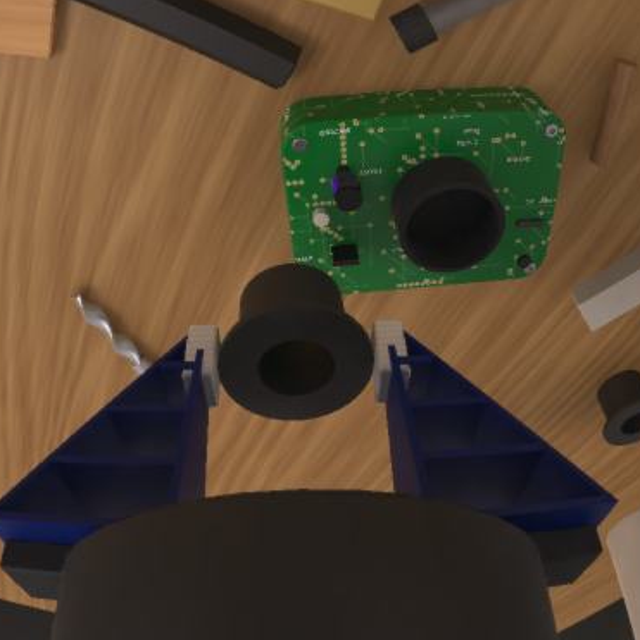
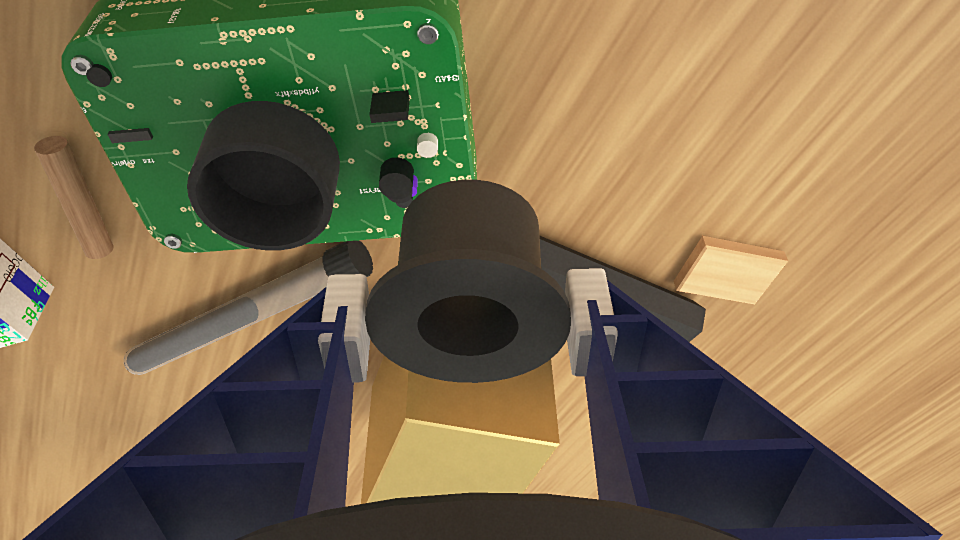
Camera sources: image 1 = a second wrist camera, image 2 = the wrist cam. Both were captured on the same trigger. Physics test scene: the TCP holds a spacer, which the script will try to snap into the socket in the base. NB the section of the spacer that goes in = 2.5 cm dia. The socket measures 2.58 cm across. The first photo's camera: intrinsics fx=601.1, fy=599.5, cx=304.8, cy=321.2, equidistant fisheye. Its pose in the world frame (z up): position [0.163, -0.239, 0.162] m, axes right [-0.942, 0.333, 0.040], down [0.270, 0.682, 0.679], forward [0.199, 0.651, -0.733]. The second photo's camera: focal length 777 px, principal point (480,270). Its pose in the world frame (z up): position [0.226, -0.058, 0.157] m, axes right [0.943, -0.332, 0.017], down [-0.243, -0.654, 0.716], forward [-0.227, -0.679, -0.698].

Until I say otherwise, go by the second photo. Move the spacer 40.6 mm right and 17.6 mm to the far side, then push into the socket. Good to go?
No. That move goes the wrong way. Tilt the spacer's back end 4 degrees to the near side, pivoting on its leading end. Move the spacer 40.6 mm left and 17.6 mm to the far side. Then slide it straight in.
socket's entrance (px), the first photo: (453,230)
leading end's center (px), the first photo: (291,306)
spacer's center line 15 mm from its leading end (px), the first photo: (294,347)
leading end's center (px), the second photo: (470,230)
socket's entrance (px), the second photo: (260,201)
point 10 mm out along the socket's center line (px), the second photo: (251,234)
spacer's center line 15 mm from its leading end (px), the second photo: (468,293)
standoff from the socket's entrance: 18.9 mm
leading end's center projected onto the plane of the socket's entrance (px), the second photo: (469,165)
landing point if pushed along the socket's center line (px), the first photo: (289,259)
